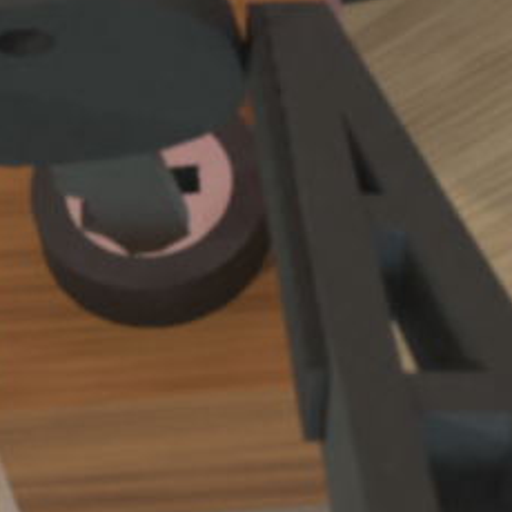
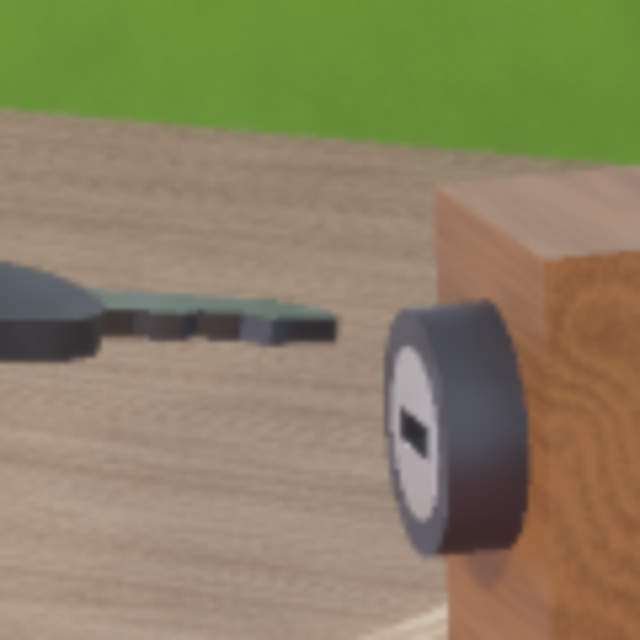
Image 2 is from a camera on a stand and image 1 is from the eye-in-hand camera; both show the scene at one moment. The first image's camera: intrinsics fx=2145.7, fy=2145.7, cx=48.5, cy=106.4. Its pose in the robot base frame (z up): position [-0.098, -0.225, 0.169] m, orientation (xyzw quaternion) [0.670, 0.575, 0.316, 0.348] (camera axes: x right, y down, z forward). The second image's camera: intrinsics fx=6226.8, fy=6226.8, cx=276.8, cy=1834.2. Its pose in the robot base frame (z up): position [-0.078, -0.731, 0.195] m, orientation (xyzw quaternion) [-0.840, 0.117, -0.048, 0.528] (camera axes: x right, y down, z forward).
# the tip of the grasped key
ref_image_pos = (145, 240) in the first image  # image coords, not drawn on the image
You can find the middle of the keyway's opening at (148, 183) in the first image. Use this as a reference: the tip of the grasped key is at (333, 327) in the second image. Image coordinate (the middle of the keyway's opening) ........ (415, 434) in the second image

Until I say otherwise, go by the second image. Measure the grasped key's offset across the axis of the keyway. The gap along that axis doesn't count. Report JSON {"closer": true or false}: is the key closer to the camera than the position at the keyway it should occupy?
{"closer": true}
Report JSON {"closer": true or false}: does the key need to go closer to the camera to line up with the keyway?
{"closer": false}
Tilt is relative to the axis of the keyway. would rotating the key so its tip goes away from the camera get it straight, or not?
no
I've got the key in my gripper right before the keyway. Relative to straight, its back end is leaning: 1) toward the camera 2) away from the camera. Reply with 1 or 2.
1
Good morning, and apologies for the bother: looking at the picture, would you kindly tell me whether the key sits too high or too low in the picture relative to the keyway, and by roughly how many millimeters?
Too high, by 9.1 mm
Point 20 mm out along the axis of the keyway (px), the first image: (121, 48)
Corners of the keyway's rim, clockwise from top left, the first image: (96, 174), (198, 164), (201, 193), (97, 203)
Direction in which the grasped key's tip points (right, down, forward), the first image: [0.23, 0.39, 0.89]
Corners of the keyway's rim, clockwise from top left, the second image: (400, 404), (429, 427), (430, 463), (402, 440)
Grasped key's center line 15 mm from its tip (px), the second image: (160, 317)
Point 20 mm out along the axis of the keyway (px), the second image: (180, 458)
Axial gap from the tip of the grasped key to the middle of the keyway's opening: 6.7 mm
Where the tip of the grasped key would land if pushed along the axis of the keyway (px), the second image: (411, 319)
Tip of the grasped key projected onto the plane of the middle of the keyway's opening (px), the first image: (153, 281)
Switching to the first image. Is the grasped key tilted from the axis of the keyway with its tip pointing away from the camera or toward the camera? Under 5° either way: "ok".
Away
